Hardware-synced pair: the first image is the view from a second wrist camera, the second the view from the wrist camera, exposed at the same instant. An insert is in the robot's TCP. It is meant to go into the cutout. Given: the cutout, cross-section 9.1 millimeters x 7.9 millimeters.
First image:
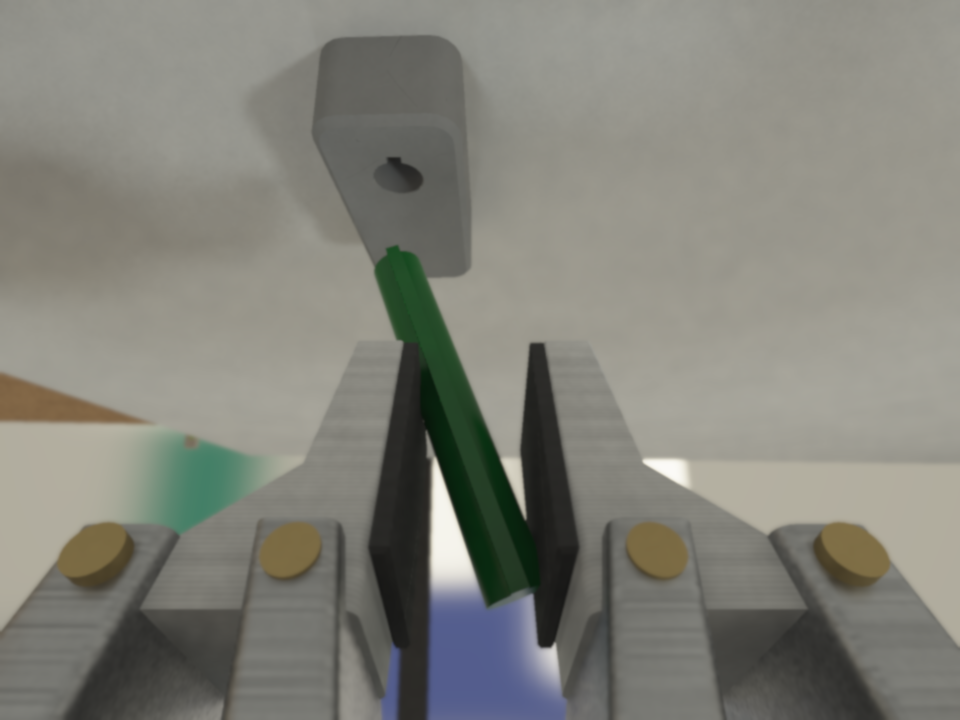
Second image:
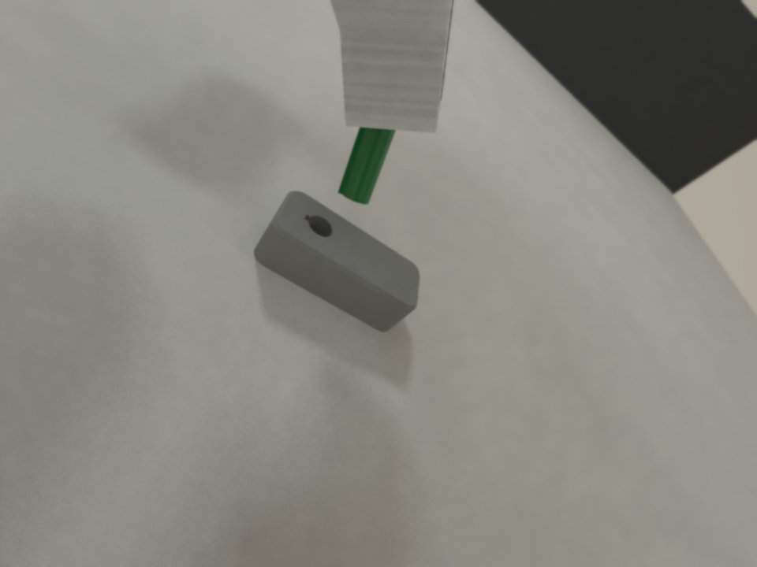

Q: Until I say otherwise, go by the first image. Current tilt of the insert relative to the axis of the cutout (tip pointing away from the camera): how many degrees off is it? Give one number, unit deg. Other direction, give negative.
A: 19

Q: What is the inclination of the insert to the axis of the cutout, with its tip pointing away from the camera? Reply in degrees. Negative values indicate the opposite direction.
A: 19

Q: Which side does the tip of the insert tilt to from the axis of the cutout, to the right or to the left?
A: left

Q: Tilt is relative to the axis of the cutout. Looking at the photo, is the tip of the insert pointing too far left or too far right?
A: It's pointing too far left.

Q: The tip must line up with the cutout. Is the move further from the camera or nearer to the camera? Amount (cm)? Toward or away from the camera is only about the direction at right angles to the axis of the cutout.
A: nearer, 0.31 cm

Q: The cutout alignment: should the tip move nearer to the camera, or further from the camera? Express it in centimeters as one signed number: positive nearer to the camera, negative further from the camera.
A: 0.31
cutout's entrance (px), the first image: [398, 179]
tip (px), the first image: [397, 268]
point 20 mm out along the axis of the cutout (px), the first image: [392, 292]
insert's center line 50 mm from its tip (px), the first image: [516, 590]
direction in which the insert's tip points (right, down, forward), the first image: [-0.34, -0.80, 0.50]
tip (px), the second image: [355, 198]
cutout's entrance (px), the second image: [320, 226]
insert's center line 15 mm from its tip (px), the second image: [374, 144]
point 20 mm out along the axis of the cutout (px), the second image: [356, 177]
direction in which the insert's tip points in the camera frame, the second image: [-0.35, 0.85, 0.40]
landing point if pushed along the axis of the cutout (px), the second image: [329, 231]
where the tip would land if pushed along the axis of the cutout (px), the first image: [401, 190]
